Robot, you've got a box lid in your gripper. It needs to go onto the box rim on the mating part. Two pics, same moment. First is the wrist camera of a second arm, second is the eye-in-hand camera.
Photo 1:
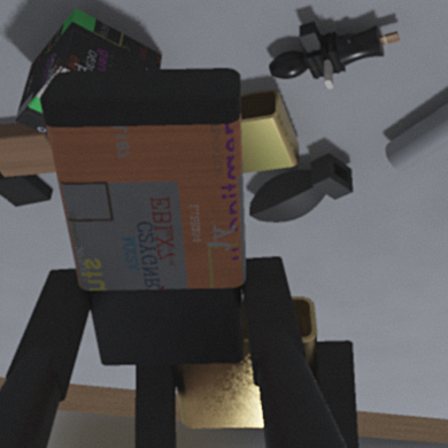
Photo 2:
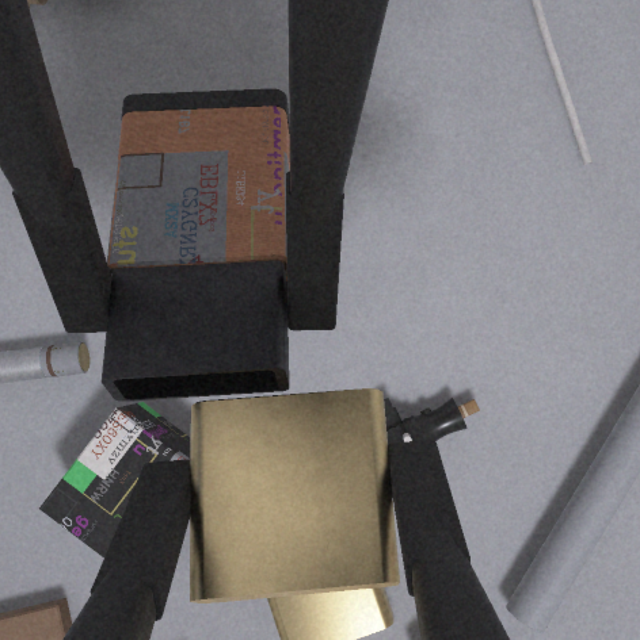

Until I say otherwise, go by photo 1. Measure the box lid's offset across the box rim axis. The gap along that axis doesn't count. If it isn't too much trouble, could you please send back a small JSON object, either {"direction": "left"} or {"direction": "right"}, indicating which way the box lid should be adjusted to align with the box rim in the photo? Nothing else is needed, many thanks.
{"direction": "left"}
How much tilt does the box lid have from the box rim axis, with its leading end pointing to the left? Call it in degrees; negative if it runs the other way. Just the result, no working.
1
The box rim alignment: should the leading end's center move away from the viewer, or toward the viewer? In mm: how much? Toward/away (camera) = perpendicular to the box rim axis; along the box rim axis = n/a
8 mm toward
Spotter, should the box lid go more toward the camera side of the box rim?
Yes
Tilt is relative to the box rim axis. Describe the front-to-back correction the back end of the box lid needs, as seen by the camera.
Leaning toward the camera
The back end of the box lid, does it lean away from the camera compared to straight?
Yes
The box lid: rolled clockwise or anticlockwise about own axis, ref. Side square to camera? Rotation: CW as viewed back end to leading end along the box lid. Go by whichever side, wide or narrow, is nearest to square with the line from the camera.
Anticlockwise
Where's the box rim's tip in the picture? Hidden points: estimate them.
[173, 346]
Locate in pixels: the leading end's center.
[242, 319]
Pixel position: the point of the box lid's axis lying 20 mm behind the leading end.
[245, 370]
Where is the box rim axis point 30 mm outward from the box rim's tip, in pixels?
[183, 432]
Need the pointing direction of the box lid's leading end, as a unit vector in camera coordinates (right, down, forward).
[-0.03, -0.80, -0.60]
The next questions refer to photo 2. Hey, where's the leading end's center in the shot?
[289, 404]
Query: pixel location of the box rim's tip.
[198, 385]
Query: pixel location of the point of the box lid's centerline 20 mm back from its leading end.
[294, 509]
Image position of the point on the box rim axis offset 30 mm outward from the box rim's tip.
[191, 554]
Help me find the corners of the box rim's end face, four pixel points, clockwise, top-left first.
[98, 379], [284, 367], [290, 391], [116, 402]
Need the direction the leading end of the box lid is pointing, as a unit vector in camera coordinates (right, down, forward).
[-0.09, -0.92, 0.37]
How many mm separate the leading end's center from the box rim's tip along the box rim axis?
1 mm
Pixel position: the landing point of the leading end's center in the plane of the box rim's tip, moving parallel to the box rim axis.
[289, 399]
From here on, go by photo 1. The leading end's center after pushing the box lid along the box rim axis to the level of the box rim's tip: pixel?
[242, 316]
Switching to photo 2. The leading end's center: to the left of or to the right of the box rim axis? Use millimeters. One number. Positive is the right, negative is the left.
17
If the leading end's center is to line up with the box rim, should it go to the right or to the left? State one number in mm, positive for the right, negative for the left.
-17
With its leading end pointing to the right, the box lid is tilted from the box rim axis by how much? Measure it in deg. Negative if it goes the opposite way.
-2
